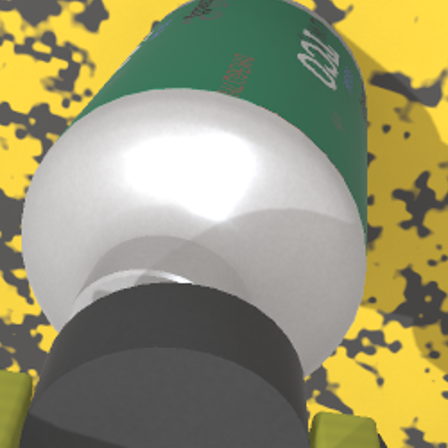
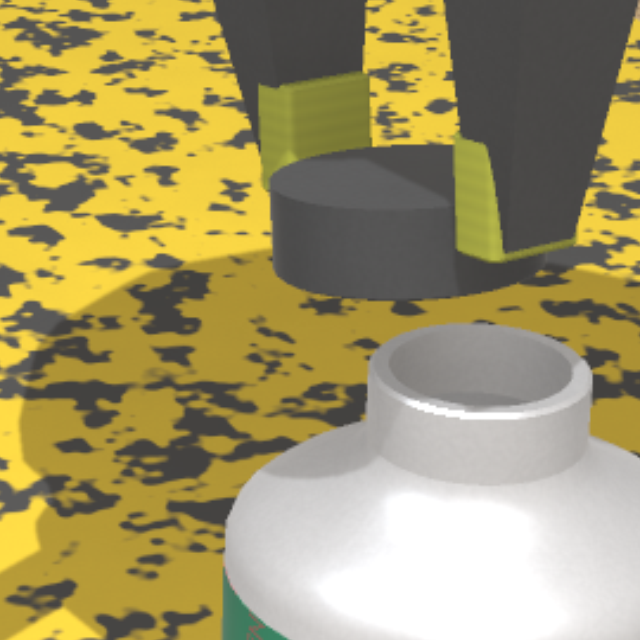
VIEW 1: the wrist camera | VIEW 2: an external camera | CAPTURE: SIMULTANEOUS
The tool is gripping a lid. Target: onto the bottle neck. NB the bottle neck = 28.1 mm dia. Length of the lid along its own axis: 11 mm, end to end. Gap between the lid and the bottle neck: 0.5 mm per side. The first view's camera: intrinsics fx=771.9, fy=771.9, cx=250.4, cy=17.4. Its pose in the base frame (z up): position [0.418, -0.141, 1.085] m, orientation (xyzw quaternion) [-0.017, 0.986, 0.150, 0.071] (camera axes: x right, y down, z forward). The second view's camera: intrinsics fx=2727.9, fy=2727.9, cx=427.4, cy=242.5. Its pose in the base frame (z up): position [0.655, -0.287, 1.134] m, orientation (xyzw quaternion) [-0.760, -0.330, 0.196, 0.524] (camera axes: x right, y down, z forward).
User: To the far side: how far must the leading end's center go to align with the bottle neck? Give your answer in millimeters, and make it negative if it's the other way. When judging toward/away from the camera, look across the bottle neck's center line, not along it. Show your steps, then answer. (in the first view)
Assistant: The first view: leading end at (174, 389), bottle neck at (153, 352)
The second view: leading end at (410, 263), bottle neck at (480, 366)
Let g be the gap along the axis, d the offset away from the first view's camera, and s the offset to the right in the first view
s ≈ 4.5 mm
In the first view it looks 3.1 mm out along the axis: 0.69 g + 0.73 d - 0.02 s = 3.1
In the second view it looks -9.4 mm across the axis (right is positive): 0.86 d - 0.51 s = -9.4
Solving: g = 13.4 mm, d = -8.3 mm
Final answer: 8.3
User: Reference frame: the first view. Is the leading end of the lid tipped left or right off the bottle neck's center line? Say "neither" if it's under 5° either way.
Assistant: left
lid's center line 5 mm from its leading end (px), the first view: (170, 421)
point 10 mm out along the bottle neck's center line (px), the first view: (133, 403)
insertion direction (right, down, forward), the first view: [0.14, -0.29, 0.94]
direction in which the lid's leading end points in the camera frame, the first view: [0.00, -0.33, 0.94]
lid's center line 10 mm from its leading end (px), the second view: (407, 184)
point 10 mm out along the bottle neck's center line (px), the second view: (485, 293)
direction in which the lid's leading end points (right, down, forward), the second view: [0.03, 0.97, 0.26]
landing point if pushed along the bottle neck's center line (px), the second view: (405, 363)
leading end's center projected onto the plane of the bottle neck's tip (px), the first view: (196, 319)
